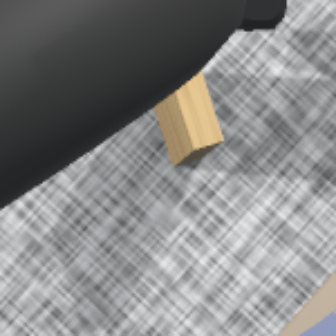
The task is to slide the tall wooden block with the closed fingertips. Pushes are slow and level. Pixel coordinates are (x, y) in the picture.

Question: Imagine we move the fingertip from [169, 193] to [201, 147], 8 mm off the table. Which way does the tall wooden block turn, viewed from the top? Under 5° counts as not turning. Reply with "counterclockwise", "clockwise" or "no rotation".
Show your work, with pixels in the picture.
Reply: In the picture, it goes mostly up.
The center of mass is at [182, 108]. Projected to the push's height, it's at [175, 116].
The push's line passes right of the center of mass.
Pushing up, right of the center of mass, turns it counterclockwise.
Answer: counterclockwise
